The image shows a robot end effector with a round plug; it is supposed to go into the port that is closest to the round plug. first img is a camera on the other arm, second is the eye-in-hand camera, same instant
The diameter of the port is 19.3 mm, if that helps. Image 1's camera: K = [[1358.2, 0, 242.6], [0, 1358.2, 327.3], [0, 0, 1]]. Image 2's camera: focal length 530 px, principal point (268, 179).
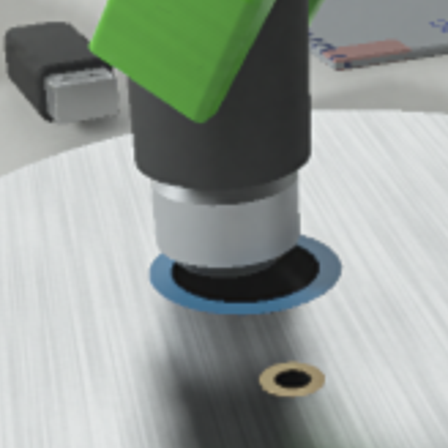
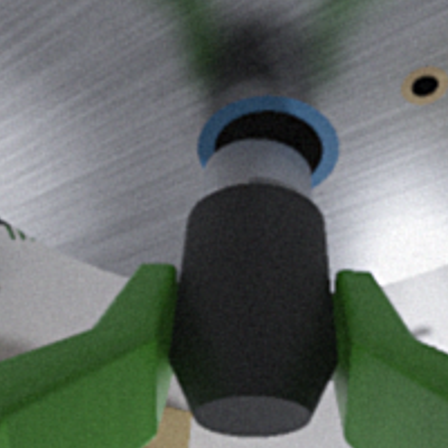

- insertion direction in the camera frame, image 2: [0.01, -0.72, 0.69]

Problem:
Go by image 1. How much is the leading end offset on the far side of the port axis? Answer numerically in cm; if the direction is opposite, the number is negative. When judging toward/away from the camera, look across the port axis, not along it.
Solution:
+0.29

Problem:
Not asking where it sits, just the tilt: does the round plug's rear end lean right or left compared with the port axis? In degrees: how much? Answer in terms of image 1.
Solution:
left, 1 degree
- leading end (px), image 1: (228, 254)
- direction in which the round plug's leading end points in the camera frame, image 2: [0.00, -0.73, 0.68]

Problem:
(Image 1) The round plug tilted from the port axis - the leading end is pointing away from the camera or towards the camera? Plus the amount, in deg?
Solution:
0 degrees
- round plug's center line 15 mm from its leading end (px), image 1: (222, 146)
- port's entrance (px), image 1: (245, 268)
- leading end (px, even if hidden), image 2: (257, 167)
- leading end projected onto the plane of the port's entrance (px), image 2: (257, 164)
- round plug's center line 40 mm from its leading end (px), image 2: (253, 392)
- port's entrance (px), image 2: (268, 152)
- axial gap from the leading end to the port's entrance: 0.07 cm
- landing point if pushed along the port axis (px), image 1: (229, 259)

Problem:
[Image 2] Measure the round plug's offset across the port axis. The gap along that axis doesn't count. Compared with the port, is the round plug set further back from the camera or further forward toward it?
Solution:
Further back

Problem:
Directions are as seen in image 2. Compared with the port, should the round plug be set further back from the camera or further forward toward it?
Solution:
Further forward
